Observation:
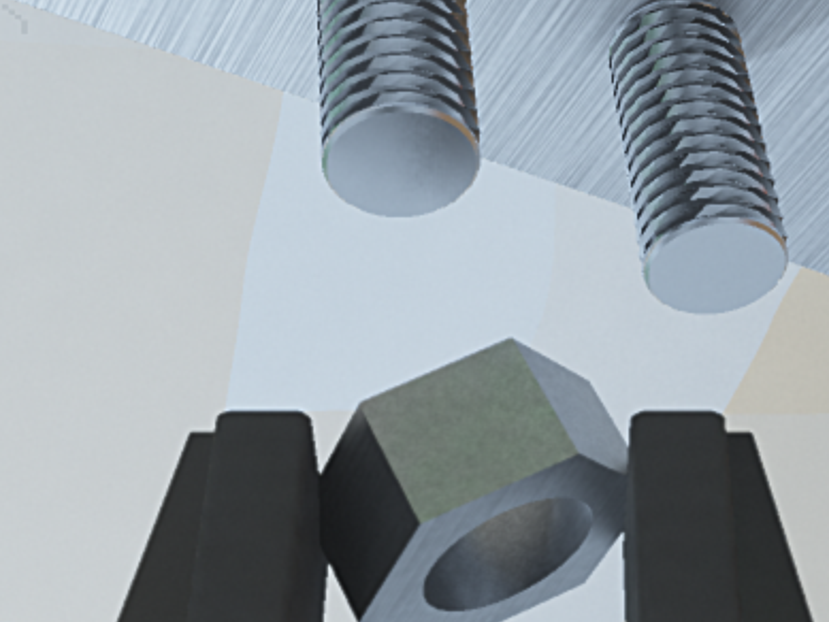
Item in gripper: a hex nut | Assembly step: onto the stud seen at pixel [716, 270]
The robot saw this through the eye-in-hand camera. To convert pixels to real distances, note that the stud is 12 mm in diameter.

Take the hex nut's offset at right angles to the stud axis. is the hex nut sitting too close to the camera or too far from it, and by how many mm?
too close to the camera, 7.7 mm
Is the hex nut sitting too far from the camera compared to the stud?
No
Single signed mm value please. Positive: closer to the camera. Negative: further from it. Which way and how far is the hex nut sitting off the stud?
7.7
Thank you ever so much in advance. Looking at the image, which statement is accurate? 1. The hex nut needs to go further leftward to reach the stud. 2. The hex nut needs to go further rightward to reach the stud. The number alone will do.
2
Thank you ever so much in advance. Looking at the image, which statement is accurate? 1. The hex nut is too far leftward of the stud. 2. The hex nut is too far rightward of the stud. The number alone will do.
1
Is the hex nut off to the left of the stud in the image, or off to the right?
It's off to the left.
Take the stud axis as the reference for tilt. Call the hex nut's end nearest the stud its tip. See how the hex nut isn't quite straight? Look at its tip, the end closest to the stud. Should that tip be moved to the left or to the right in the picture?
Right
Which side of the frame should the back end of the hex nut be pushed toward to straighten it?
Left
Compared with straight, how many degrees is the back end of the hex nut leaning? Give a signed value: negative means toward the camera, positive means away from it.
+7°
